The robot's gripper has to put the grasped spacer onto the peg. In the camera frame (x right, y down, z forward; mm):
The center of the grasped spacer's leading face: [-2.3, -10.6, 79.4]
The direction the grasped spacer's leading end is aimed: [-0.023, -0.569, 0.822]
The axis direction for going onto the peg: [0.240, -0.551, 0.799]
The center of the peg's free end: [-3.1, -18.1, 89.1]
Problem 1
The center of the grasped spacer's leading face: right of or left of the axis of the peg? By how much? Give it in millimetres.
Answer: Right, 4 mm
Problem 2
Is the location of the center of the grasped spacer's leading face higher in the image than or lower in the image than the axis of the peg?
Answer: Lower
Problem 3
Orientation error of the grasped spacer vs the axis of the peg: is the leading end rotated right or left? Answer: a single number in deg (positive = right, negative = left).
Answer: -15.2
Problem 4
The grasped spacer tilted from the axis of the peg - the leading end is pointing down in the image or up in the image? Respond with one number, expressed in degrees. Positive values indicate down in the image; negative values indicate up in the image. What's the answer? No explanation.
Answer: -0.1
